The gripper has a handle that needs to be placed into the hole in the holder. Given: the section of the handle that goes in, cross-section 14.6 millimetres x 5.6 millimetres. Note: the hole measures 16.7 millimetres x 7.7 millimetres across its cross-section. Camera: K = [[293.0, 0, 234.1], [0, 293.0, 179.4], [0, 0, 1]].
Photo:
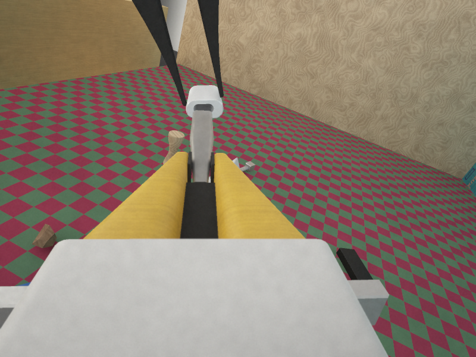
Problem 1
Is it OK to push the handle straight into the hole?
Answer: Not yet. Twist the handle 4° anticlockwise, as seen from its rear end. Shift the handle 0.8 mm to the right and 1.6 mm toward the bottom of the picture. Then push it straight in.
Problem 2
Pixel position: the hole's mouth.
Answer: (203, 108)
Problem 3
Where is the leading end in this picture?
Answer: (202, 112)
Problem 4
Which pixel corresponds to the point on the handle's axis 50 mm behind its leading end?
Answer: (201, 135)
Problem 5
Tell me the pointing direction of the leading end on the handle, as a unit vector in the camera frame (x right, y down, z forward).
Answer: [-0.09, -0.49, 0.87]
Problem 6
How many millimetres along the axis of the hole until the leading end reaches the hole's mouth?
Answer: Hard to tell when looking along the axis: about 11 to 37 mm. A side view would help.
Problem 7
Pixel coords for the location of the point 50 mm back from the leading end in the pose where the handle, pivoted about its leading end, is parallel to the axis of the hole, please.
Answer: (202, 134)
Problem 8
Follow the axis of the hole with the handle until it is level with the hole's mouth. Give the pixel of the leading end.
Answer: (202, 106)
